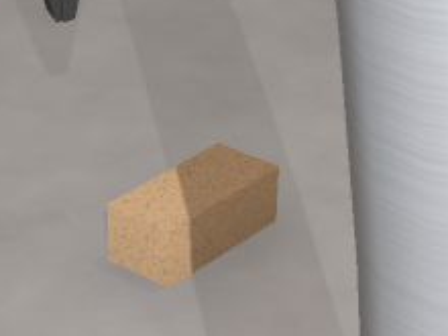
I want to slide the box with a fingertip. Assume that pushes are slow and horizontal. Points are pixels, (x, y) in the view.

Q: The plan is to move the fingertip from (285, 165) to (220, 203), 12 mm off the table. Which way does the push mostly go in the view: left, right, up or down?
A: left

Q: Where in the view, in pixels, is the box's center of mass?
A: (194, 212)

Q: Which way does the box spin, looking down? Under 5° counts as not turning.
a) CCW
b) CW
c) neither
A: c
